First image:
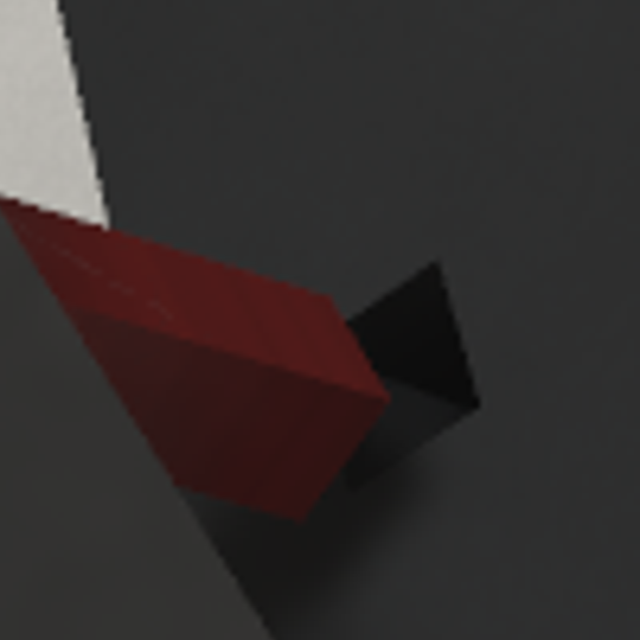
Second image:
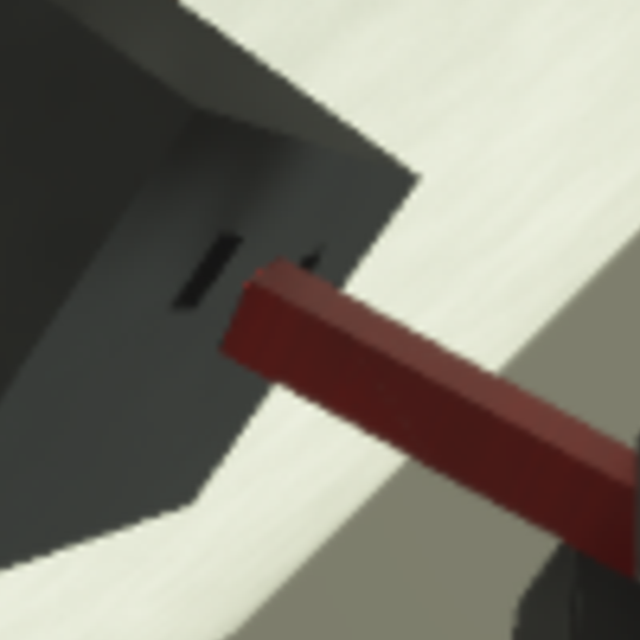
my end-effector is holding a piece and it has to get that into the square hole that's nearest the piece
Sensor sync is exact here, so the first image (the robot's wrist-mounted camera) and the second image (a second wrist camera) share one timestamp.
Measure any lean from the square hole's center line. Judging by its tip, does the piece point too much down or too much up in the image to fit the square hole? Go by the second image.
down
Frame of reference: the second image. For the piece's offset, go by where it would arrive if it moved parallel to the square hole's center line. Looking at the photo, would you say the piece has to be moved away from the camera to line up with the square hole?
Yes
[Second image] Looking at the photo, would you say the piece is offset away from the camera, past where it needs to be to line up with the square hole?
No
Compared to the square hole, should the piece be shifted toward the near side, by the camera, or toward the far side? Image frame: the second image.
Toward the far side, 3 mm.
